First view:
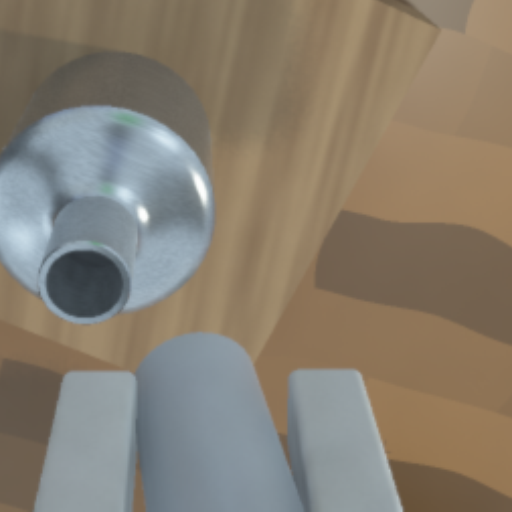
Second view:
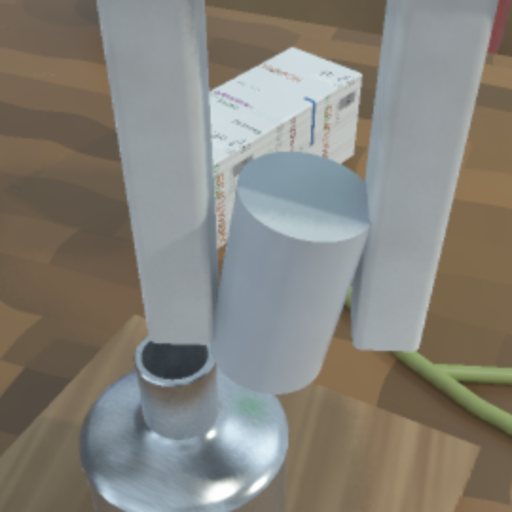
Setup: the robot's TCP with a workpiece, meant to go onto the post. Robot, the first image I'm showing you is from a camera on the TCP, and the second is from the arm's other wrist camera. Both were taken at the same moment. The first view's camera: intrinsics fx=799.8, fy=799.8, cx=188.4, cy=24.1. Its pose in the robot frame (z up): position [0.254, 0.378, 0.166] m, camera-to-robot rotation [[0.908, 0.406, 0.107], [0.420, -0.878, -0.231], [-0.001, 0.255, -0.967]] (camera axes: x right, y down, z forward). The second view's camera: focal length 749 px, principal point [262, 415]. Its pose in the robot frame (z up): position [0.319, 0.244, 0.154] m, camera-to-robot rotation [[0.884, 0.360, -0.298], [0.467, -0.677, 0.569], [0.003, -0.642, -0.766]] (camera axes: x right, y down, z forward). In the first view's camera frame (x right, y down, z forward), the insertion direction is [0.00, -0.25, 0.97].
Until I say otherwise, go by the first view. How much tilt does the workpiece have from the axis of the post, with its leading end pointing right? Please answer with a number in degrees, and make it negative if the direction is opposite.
-9.8
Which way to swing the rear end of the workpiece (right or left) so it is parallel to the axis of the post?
Left
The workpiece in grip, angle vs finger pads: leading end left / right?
Left
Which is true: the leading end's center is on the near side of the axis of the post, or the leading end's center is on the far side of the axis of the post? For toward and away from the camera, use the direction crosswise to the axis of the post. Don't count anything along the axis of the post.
Far side
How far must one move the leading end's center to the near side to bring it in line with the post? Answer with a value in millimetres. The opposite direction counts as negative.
+6.7
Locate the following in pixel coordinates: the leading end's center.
[193, 384]
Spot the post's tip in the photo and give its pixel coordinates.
[84, 284]
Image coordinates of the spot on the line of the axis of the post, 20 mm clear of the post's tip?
[62, 381]
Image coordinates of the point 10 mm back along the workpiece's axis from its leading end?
[207, 443]
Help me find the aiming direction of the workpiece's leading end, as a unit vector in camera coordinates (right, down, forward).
[-0.17, -0.29, 0.94]
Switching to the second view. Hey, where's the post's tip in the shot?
[174, 354]
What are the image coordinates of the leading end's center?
[266, 350]
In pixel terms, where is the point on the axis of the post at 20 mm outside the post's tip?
[162, 256]
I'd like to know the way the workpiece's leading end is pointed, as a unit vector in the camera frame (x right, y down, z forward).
[-0.17, 0.59, 0.79]
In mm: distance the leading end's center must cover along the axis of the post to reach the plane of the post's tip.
10.2 mm
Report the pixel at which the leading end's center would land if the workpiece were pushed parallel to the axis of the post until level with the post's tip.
[266, 397]
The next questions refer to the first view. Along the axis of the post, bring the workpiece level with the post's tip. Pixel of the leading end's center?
[192, 335]
